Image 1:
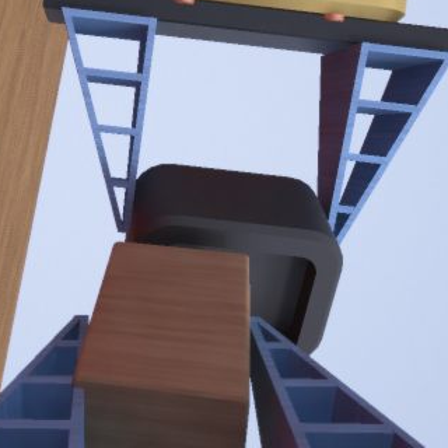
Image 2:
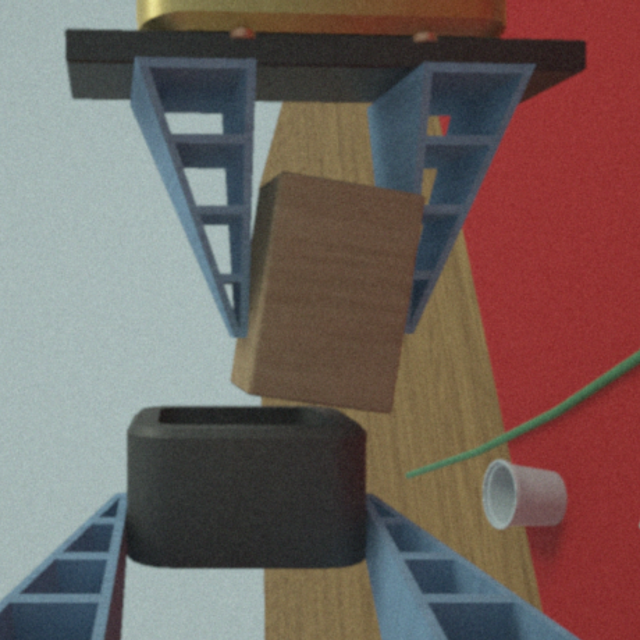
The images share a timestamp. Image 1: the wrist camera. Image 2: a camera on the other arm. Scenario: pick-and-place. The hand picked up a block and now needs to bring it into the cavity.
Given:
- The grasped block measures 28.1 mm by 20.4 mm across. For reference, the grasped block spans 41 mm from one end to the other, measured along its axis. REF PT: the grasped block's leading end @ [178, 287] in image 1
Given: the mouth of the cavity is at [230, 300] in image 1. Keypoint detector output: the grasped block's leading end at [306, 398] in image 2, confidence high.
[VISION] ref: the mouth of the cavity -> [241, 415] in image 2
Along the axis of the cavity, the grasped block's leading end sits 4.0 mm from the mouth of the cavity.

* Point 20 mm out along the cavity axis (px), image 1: [243, 364]
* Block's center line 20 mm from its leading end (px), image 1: [169, 350]
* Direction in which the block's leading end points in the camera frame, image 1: [0.17, -0.37, 0.91]
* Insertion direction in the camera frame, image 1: [0.03, -0.40, 0.92]
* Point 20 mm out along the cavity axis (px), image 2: [242, 317]
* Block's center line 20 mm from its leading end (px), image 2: [321, 298]
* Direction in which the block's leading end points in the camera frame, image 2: [-0.15, 0.99, 0.03]
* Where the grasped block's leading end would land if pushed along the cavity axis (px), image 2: [306, 418]
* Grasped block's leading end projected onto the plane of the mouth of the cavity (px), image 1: [177, 276]

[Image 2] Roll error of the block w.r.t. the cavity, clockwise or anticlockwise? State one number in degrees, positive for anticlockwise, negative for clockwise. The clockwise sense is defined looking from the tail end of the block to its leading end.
6

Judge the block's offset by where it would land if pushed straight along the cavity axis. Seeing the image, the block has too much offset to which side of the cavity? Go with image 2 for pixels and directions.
The right

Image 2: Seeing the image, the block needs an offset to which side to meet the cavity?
The left

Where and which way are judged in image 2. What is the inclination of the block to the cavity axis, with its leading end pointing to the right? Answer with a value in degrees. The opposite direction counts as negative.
-8

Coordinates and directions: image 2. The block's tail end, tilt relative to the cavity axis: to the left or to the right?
Right

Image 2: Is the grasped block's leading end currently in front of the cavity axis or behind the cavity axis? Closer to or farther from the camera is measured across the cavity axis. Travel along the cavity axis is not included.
In front

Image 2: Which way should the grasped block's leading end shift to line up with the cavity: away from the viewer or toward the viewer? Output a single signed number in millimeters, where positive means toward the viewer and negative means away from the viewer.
-3.3
